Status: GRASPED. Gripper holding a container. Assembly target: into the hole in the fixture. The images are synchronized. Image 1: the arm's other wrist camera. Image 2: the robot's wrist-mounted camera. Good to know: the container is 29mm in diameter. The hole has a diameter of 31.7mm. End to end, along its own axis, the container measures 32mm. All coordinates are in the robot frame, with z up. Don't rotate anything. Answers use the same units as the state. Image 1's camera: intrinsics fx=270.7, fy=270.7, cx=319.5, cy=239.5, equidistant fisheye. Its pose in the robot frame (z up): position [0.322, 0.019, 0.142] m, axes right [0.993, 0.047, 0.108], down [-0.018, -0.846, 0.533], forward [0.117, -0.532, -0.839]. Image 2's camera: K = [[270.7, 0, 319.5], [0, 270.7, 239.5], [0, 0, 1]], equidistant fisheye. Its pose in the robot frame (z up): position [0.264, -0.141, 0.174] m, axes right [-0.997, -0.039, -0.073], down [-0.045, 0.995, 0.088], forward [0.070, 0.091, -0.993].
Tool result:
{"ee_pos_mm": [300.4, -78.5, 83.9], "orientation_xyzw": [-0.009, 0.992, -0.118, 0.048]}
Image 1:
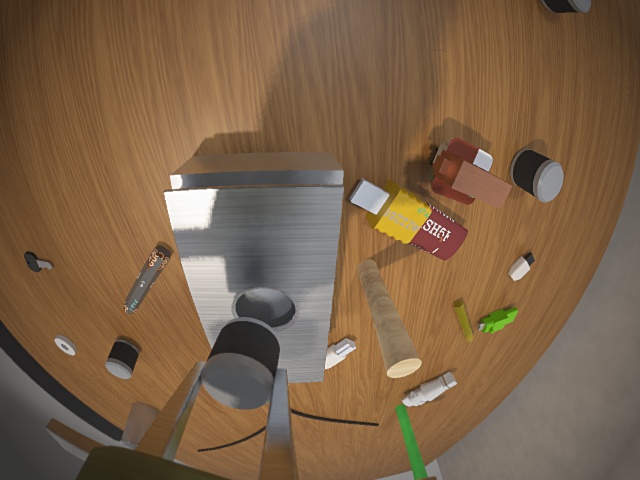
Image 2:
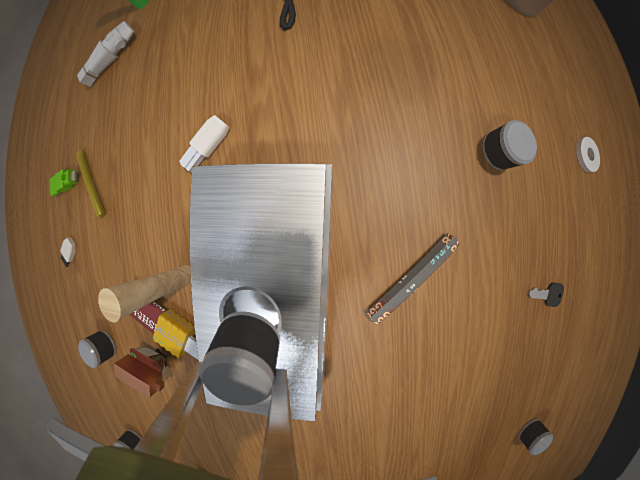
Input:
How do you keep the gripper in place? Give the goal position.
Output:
[300.4, -78.5, 83.9]
